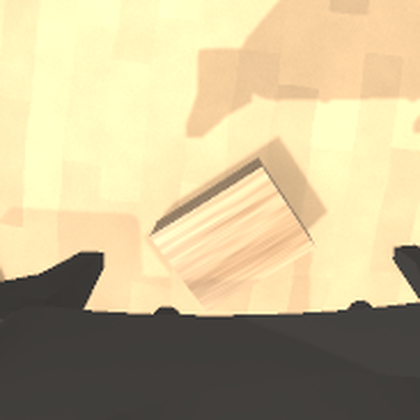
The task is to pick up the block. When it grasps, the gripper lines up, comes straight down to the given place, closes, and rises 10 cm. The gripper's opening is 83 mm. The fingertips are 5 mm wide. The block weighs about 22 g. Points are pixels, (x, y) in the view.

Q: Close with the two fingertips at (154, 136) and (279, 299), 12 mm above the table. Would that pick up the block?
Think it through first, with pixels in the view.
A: Way in: clear.
The fingers overlap it by 7 mm from their tips.
Width at the pads: 37 mm
Once gripped, the pads press on it head-on.
Weight: about 22 g
Center of mass: (232, 234), 1 mm horizontally from the middle of where it's gripped
The pads can hold that.
Answer: Yes.
